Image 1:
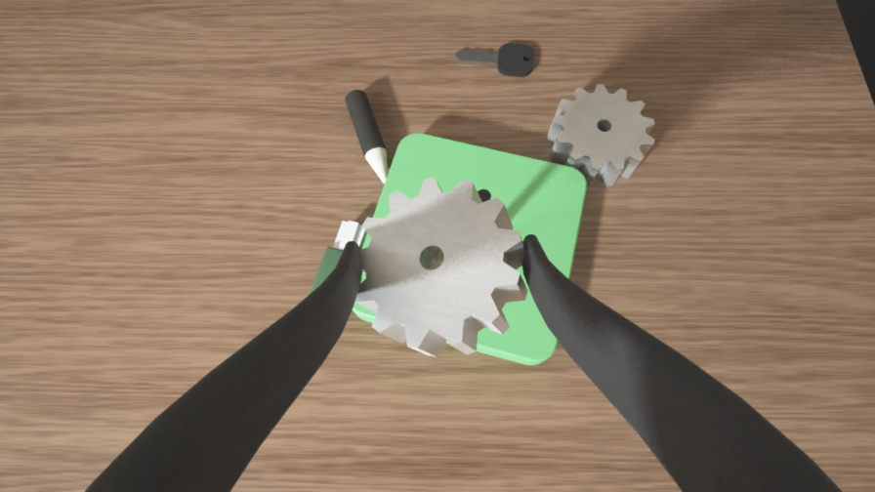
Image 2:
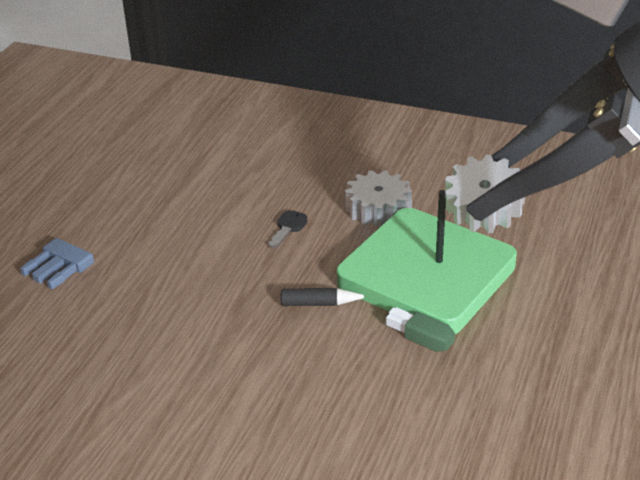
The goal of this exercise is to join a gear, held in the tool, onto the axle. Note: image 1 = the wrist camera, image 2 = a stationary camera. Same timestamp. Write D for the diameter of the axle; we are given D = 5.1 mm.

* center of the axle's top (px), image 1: [483, 195]
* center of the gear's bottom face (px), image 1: [448, 275]
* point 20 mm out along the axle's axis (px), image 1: [488, 165]
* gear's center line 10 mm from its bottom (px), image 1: [439, 265]
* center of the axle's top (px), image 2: [442, 192]
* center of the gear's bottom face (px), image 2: [484, 202]
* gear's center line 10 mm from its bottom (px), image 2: [484, 192]
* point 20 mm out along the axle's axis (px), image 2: [443, 166]
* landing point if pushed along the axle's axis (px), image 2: [484, 211]
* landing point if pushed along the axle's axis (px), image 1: [448, 281]
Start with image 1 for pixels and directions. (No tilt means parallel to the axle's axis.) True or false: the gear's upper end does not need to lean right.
false
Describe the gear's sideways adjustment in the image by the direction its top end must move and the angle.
Right, 15°
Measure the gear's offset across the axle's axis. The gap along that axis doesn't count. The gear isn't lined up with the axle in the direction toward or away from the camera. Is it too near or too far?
Too near
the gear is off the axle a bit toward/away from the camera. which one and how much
toward, 31.1 mm
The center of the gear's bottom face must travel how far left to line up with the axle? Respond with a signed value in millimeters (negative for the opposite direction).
-8.6
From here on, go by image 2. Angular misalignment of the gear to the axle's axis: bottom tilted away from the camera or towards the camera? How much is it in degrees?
15° away
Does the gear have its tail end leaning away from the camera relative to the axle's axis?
no
